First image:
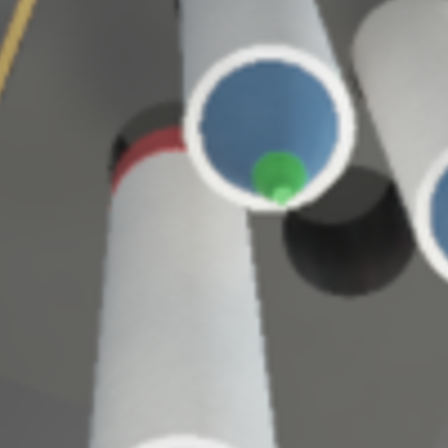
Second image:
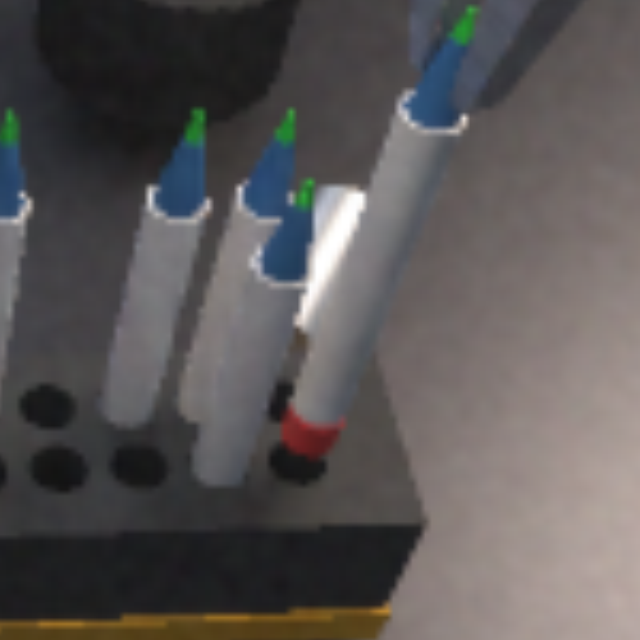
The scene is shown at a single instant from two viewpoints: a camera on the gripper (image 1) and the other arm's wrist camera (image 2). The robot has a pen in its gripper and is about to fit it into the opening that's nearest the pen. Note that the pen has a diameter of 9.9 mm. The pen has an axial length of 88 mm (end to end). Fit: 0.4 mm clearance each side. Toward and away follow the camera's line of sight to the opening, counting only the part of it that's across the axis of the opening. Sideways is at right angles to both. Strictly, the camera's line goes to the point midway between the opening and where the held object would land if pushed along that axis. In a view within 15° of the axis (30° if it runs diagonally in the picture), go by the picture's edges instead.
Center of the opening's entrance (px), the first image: (176, 167)
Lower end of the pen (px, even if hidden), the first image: (177, 188)
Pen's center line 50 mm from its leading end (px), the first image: (181, 396)
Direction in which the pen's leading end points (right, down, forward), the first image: [0.01, -0.20, 0.98]
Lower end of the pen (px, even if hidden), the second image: (306, 439)
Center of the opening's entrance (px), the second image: (297, 462)
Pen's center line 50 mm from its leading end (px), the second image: (390, 222)
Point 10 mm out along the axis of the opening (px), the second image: (311, 424)
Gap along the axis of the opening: 6 mm
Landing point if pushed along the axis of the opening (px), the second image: (297, 462)
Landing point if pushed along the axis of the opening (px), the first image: (176, 169)

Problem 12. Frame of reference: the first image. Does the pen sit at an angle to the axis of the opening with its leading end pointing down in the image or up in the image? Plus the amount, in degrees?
0°

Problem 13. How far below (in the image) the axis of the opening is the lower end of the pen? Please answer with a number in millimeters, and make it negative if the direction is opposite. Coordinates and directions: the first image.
0
